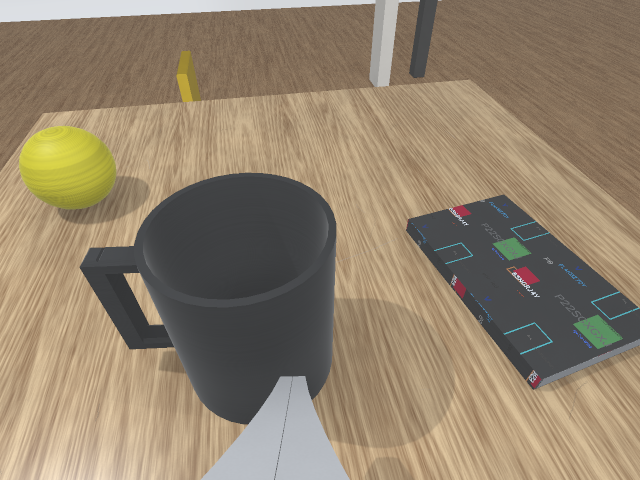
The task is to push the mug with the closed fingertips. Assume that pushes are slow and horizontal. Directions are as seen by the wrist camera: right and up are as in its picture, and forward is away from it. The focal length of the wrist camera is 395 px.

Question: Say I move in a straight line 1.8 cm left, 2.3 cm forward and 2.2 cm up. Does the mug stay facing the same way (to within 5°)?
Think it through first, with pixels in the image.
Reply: The push goes from (293, 392) to (255, 324).
In the image, it goes mostly up.
The center of mass is at (242, 310). Projected to the push's height, it's at (237, 288).
The push's line passes through the center of mass.
Pushing up, through the center of mass, slides it with almost no turn.
Answer: Yes
